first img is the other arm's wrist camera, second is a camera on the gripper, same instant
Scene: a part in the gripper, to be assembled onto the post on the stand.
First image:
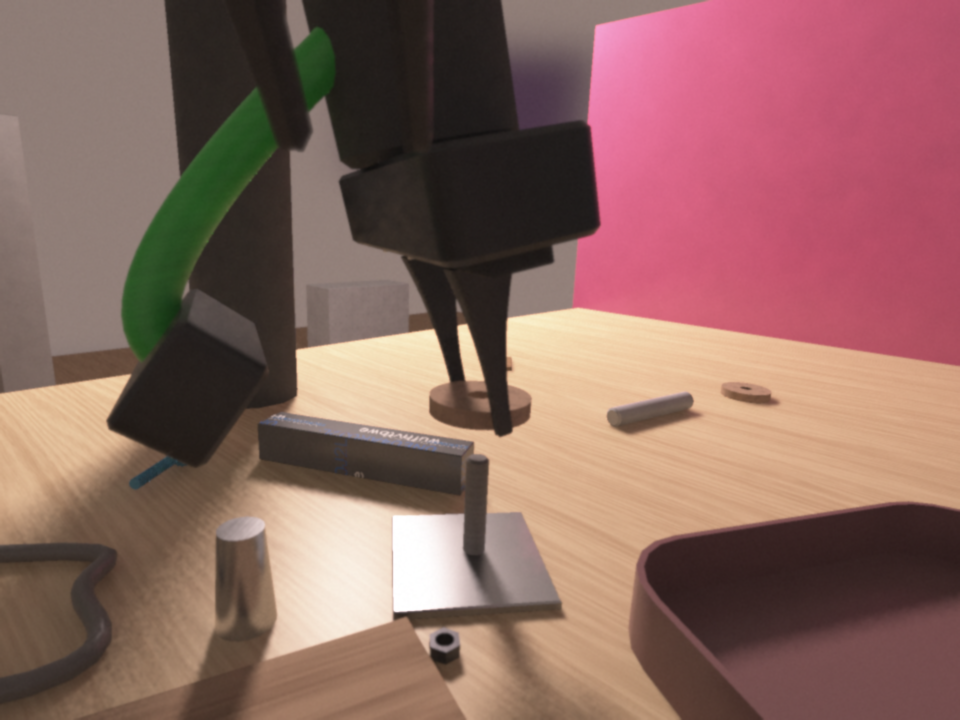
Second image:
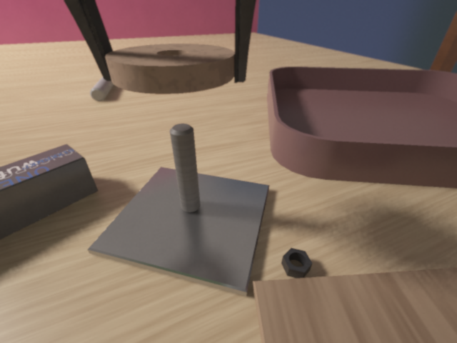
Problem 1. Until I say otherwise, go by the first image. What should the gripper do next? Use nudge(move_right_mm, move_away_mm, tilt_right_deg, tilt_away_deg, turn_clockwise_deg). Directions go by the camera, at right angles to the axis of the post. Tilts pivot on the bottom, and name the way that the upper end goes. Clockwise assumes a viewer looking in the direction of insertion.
nudge(0.1, 0.2, 0, 0, 0)
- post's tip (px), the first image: [478, 457]
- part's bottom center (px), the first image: [479, 412]
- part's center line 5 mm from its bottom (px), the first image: [480, 400]
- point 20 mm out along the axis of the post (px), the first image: [480, 409]
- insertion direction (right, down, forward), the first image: [-0.04, 0.97, 0.24]
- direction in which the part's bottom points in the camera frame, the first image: [-0.05, 0.97, 0.24]
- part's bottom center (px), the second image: [175, 76]
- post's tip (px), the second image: [181, 127]
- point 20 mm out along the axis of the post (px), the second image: [174, 72]
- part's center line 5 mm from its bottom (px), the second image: [173, 59]
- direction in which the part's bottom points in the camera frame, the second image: [-0.01, 0.82, 0.58]
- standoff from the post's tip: 18.8 mm
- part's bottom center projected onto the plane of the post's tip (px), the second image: [181, 127]
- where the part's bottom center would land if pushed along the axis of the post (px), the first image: [477, 457]
